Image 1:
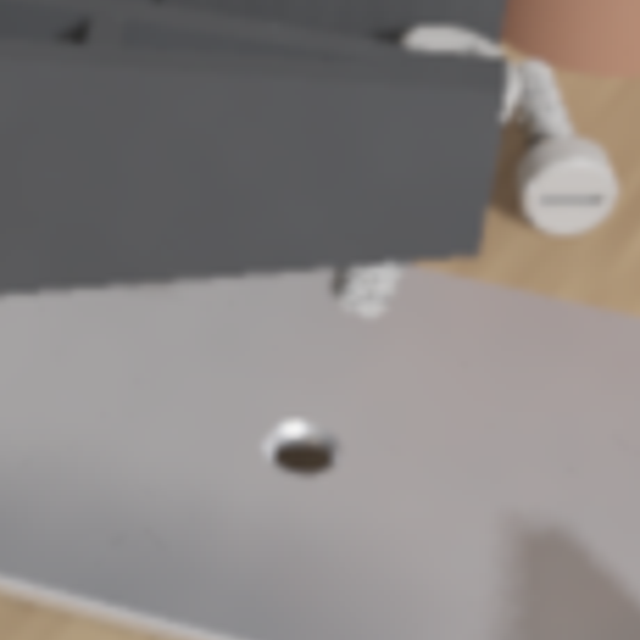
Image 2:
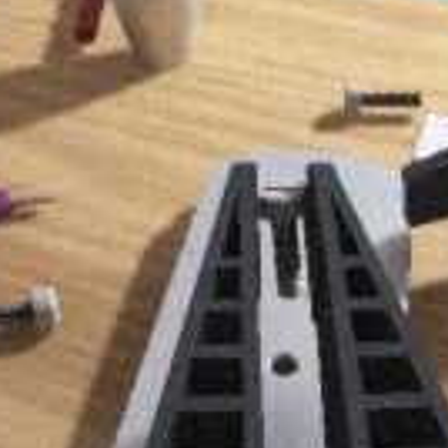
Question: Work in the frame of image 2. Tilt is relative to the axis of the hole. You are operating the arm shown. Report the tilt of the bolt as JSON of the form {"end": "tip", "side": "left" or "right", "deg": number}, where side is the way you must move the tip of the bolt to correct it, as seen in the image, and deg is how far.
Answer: {"end": "tip", "side": "left", "deg": 4}

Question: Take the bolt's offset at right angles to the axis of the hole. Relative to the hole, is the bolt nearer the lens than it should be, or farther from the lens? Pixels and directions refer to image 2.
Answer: Farther

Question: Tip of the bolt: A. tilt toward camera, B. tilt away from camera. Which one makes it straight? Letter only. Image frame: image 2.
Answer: B

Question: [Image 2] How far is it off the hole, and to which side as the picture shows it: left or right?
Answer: 1 mm to the right

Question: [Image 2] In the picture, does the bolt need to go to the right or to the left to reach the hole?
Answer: It needs to go to the left.
